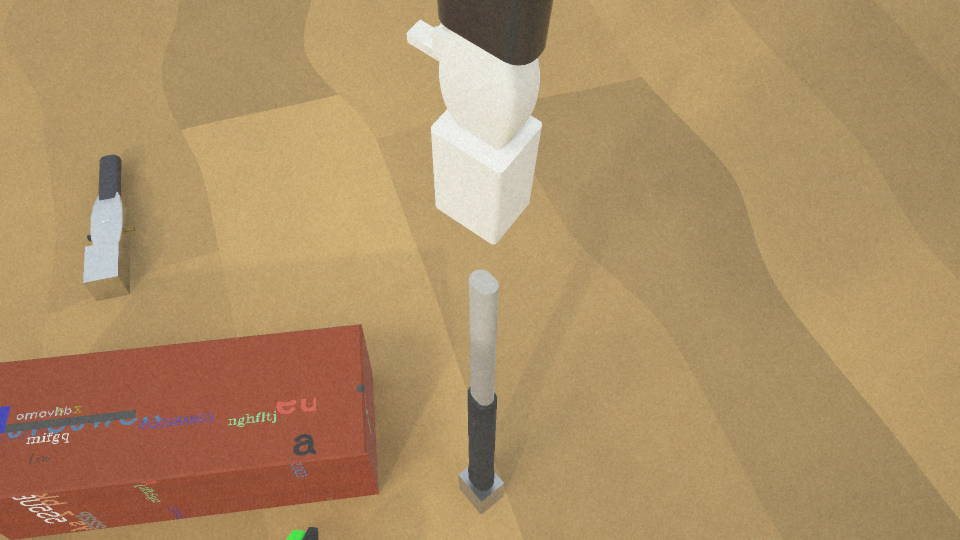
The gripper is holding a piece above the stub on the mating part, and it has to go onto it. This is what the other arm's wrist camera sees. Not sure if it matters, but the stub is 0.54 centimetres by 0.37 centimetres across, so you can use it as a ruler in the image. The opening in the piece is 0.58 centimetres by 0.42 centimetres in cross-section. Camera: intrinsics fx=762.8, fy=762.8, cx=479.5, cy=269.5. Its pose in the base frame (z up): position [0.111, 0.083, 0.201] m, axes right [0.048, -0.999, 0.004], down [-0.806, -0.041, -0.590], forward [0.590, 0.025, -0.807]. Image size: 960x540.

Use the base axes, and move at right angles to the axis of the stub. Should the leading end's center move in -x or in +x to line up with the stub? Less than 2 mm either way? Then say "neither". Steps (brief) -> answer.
Move right ≈ 0.3 mm, along [0.04, -1.00, 0.00]
Move away from the camera ≈ -3.0 mm, along [1.00, 0.04, 0.00]
x: 0.3 × 0.04 + -3.0 × 1.0 = -3.0 mm
So: -x

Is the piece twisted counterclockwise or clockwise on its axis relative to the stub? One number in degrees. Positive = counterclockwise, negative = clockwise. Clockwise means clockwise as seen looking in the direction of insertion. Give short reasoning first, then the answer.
Across its leading end, its midline runs from (452, 185) to (513, 224)
Matched to the stub, that would run from (459, 179) to (506, 230)
So it's rolled about 14° counterclockwise
So: 14

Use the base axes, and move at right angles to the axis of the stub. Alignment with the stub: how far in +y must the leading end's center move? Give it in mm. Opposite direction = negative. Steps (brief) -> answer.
Move right ≈ 0.3 mm, along [0.04, -1.00, 0.00]
Move away from the camera ≈ -3.0 mm, along [1.00, 0.04, 0.00]
y: 0.3 × -1.0 + -3.0 × 0.04 = -0.4 mm
So: -0.4

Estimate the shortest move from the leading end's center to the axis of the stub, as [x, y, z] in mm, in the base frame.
[-3.0, -0.4, 0.0]

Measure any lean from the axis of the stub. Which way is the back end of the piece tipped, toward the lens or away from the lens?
Toward the lens

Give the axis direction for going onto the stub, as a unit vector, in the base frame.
[0.00, 0.00, -1.00]

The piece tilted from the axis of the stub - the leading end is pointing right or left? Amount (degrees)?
left, 1 deg

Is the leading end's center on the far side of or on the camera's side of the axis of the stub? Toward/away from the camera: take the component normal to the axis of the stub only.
far side

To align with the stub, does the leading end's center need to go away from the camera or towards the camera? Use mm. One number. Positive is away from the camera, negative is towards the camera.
-3.0

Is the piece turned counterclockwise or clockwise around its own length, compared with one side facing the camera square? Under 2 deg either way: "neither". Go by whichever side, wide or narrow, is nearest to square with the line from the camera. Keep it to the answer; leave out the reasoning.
clockwise
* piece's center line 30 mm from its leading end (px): (489, 72)
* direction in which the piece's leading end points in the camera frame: [-0.02, 0.42, 0.91]

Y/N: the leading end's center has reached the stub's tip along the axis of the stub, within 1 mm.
no
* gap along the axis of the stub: 15.5 mm
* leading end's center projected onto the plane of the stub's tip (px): (482, 266)
